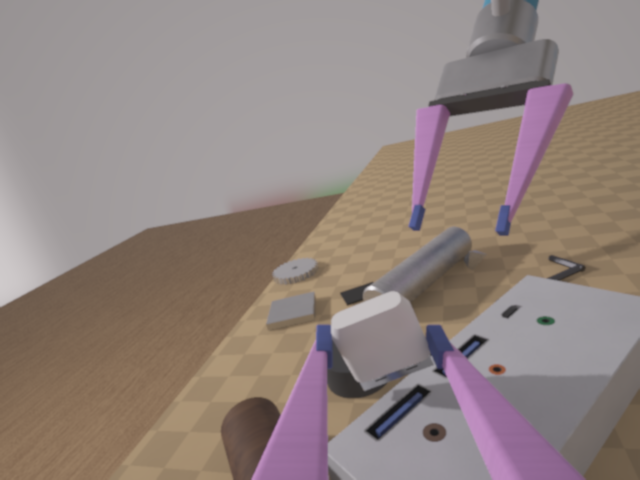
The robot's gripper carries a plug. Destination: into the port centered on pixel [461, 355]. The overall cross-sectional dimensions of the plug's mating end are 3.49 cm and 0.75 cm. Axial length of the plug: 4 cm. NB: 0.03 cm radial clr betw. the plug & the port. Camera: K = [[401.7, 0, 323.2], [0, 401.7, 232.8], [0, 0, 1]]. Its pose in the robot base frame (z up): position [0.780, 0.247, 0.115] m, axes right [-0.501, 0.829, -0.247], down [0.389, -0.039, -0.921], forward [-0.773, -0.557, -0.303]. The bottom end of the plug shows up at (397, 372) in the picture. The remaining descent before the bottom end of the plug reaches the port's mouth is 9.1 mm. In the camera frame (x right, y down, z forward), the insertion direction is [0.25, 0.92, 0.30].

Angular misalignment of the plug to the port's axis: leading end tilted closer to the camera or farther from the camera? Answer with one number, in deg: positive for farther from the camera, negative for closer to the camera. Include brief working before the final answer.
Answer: Leading end at (397, 372)
30 mm back along its center line: (374, 327)
If it were straight, that would be at (384, 318)
The difference has a component of 5.7 px closer to the camera
At about 1.22 px/mm, that's 5.7 / 1.22 = 4.7 mm
Its top leans asin(4.7 / 30) = 9° that way, so its leading end points farther from the camera
Final answer: +9

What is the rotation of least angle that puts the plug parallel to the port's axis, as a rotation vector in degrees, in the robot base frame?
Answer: [-5, -12, 0]

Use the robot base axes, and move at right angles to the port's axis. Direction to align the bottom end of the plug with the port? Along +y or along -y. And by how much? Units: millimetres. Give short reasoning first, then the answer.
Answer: Move right ≈ 32.0 mm, along [-0.41, 0.91, 0.00]
Move farther from the camera ≈ 18.5 mm, along [-0.91, -0.41, 0.00]
y: 32.0 × 0.91 + 18.5 × -0.41 = 21.5 mm
Final answer: 21.5 mm +y

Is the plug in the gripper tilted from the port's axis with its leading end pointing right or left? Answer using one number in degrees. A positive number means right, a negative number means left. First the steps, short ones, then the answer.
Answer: Leading end at (397, 372)
30 mm back along its center line: (374, 327)
If it were straight, that would be at (384, 318)
The difference has a component of 11.0 px left
At about 2.24 px/mm, that's 11.0 / 2.24 = 4.9 mm
Its top leans asin(4.9 / 30) = 9° that way, so its leading end points right
Final answer: +9

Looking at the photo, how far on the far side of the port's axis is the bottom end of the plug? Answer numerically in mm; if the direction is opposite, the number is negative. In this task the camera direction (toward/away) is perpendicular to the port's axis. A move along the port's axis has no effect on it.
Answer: -18.5

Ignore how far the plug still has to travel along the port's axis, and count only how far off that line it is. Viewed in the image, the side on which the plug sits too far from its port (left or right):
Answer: Left

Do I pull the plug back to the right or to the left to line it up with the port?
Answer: right

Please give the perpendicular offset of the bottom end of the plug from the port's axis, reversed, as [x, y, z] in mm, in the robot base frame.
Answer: [-29.9, 21.6, 0.0]

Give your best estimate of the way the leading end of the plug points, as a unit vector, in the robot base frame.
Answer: [-0.21, 0.09, -0.97]

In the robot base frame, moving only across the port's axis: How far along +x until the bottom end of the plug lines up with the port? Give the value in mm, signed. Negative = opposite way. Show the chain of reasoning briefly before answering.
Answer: Move right ≈ 32.0 mm, along [-0.41, 0.91, 0.00]
Move farther from the camera ≈ 18.5 mm, along [-0.91, -0.41, 0.00]
x: 32.0 × -0.41 + 18.5 × -0.91 = -30.0 mm
Final answer: -30.0

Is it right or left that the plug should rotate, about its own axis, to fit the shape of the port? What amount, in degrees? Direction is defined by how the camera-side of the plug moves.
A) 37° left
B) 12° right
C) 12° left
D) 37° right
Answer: D

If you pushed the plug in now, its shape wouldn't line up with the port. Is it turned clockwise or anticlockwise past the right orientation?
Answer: It's turned clockwise past it.

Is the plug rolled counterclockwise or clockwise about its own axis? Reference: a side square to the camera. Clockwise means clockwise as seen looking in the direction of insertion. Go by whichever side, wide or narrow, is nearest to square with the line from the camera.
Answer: clockwise
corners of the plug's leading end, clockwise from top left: (362, 379), (429, 354), (434, 365), (364, 391)
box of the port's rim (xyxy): [433, 334, 488, 377]
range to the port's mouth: 22.4 cm
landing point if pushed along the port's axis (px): (400, 387)
